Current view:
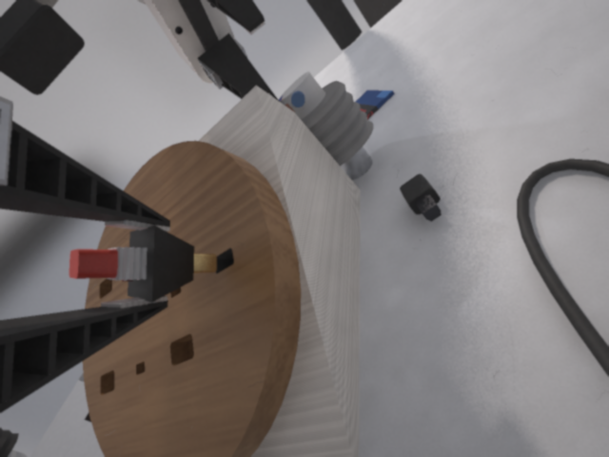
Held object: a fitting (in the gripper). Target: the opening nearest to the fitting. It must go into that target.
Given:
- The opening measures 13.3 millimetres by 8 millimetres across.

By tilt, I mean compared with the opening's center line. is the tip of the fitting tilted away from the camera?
no

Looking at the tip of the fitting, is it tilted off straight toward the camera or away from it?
Toward

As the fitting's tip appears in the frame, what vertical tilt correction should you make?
Tip tilted down

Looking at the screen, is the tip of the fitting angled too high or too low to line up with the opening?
Too high

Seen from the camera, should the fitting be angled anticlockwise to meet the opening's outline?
Yes

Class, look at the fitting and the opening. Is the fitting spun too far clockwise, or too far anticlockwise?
clockwise

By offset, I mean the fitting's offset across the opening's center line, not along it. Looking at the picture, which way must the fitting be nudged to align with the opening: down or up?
Up

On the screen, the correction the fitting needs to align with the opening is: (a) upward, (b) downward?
(a) upward

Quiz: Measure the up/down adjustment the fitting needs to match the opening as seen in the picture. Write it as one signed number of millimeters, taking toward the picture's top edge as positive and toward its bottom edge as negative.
+1.7 mm
